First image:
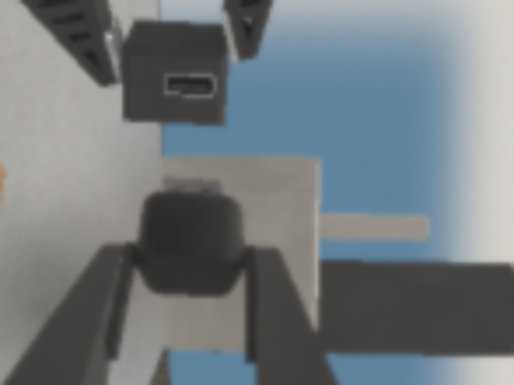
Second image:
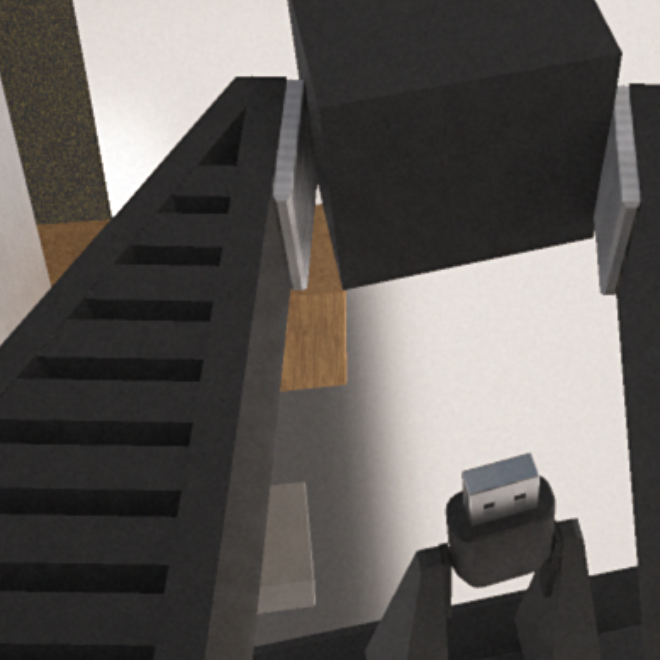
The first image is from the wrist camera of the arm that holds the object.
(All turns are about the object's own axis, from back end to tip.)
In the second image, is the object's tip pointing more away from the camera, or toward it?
toward

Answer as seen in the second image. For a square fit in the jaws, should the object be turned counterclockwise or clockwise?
clockwise

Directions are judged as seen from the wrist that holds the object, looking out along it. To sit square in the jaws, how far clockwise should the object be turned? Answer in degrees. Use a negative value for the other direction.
-4

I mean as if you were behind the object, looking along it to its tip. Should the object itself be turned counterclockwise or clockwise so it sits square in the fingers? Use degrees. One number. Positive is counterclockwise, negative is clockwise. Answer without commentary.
4

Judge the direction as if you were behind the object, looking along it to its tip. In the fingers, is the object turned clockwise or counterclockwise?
clockwise
